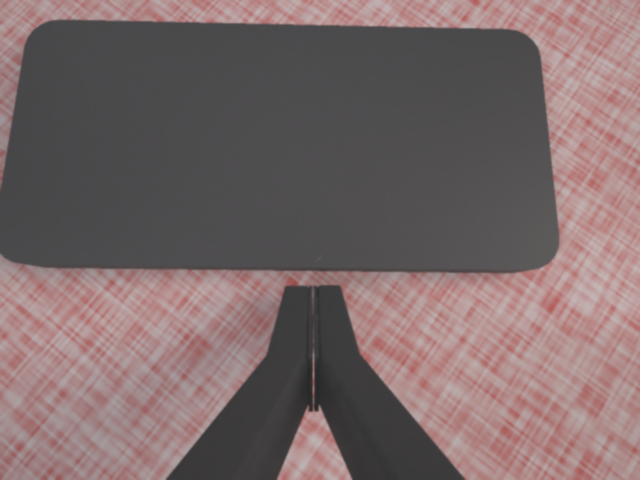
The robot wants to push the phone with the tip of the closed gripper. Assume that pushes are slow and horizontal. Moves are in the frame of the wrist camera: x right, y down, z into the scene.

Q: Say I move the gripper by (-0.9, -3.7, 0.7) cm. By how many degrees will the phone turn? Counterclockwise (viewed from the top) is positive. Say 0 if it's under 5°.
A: 0
